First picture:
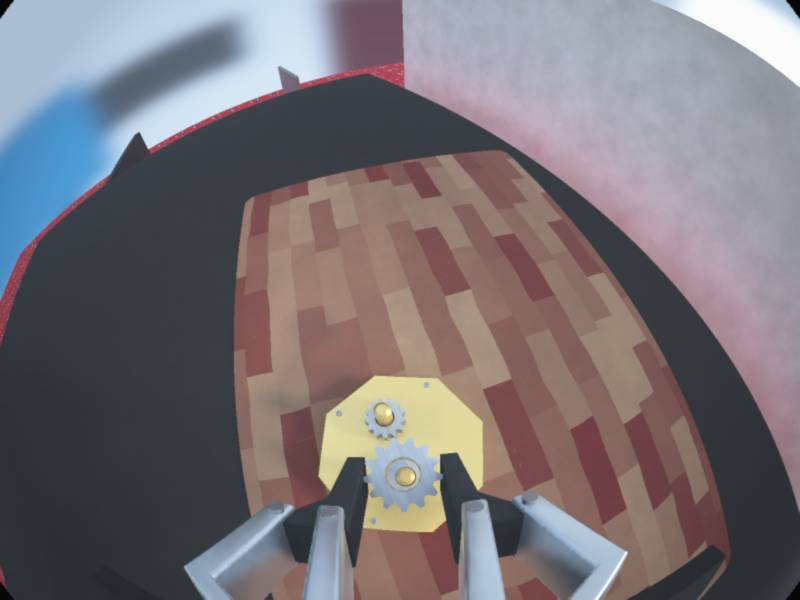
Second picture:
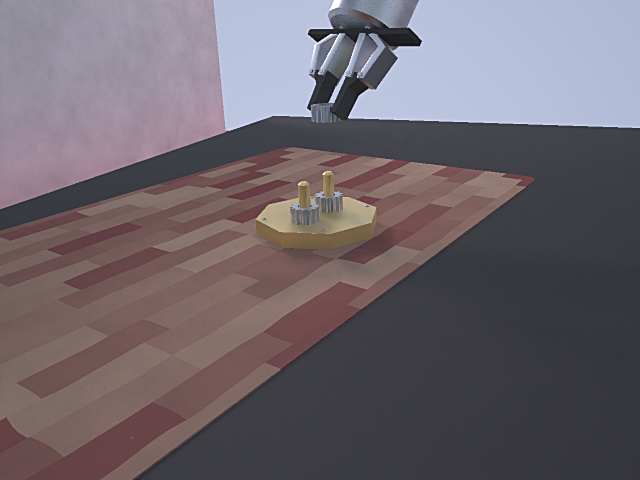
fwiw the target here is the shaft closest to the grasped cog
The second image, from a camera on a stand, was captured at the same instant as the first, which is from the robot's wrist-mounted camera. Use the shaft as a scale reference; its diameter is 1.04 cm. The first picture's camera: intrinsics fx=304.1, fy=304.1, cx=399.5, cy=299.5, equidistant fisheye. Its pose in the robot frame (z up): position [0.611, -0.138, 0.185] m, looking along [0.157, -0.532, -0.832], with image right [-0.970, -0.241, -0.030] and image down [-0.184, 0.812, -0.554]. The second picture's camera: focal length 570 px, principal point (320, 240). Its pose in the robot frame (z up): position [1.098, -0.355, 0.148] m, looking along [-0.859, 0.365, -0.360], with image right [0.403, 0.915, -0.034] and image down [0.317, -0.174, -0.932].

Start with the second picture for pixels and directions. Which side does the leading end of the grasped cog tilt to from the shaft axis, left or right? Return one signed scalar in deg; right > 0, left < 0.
0
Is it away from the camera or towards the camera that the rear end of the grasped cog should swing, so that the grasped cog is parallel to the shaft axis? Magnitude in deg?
0°
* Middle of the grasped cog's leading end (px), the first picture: (403, 474)
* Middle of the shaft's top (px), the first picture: (405, 476)
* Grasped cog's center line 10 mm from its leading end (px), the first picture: (403, 474)
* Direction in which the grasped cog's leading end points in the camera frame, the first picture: [0.03, 0.56, 0.83]
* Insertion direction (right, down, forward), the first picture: [0.03, 0.55, 0.83]
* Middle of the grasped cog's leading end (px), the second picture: (326, 120)
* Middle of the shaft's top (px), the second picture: (328, 171)
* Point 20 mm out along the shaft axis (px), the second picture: (327, 151)
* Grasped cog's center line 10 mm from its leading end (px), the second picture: (325, 109)
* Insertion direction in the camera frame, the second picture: [0.03, 0.93, 0.36]
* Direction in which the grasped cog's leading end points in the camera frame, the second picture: [0.04, 0.93, 0.36]
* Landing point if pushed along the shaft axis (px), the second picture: (327, 171)
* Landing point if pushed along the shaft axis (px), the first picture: (405, 476)
